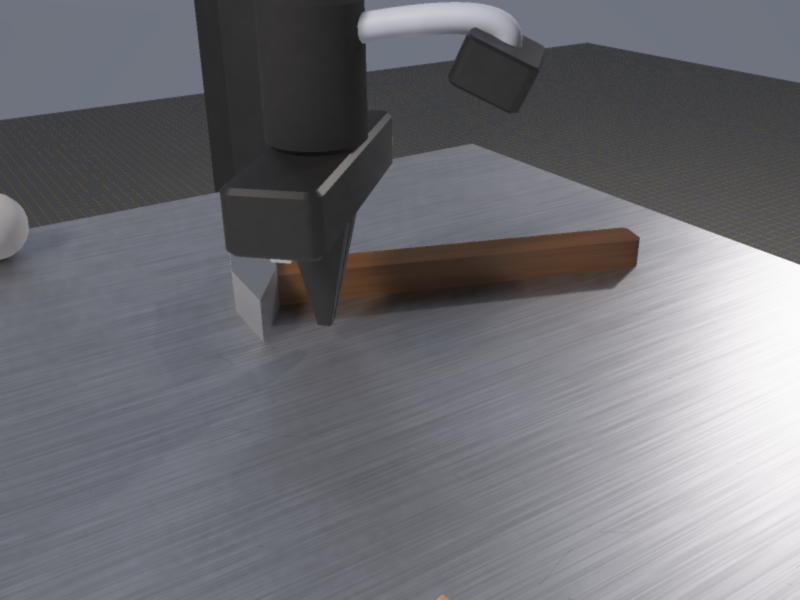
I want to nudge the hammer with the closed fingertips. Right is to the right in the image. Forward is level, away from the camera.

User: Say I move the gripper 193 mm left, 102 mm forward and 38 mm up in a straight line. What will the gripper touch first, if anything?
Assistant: The hammer
